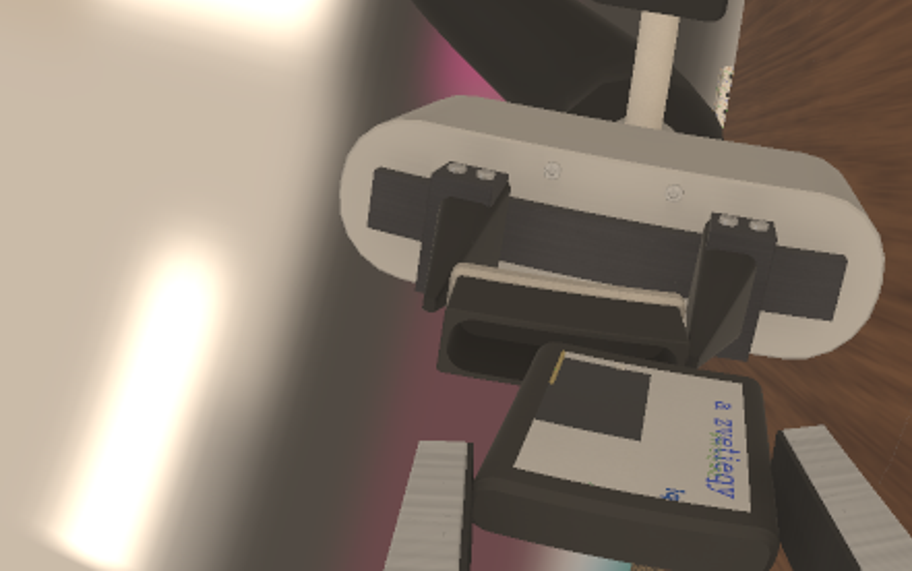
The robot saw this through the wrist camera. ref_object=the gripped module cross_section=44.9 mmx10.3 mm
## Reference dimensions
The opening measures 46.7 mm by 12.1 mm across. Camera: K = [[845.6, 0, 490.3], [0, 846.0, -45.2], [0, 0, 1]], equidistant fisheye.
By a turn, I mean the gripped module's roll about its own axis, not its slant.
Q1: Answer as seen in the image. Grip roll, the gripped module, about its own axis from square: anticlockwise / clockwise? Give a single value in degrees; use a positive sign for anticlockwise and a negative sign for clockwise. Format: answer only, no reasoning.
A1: -8
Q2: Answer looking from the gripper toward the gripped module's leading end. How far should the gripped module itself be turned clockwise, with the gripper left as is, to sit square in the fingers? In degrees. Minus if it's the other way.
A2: -8
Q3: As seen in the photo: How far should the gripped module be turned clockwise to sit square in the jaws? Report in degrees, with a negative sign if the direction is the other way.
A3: -8
